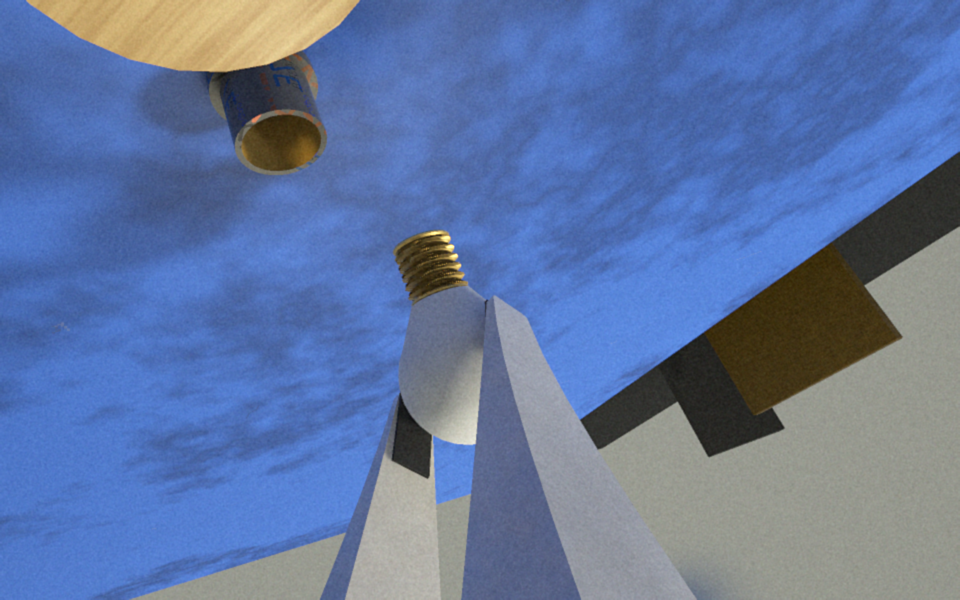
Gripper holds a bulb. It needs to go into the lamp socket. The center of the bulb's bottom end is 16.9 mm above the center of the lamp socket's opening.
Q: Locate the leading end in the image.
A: [420, 241]
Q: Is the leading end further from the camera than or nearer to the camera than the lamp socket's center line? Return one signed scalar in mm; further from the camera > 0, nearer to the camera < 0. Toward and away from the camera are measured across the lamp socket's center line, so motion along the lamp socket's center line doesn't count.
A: 24
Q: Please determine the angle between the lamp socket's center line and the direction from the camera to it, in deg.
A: 47 degrees
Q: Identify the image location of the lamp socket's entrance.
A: [282, 144]
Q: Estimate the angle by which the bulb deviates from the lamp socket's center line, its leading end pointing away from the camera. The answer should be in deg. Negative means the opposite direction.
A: -14
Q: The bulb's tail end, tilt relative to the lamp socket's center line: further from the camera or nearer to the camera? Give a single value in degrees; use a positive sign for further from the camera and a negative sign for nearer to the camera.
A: 14
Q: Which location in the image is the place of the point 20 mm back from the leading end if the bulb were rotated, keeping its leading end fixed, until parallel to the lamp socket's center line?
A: [450, 316]
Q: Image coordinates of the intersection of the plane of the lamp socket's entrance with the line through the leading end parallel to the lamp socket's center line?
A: [397, 185]
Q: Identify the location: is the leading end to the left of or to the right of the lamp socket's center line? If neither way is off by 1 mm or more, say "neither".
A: right
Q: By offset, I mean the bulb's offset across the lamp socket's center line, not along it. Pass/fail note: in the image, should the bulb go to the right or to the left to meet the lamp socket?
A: To the left
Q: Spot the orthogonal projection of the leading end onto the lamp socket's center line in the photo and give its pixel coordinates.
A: [303, 210]
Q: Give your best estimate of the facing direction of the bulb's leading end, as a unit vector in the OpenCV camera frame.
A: [-0.35, -0.92, 0.18]
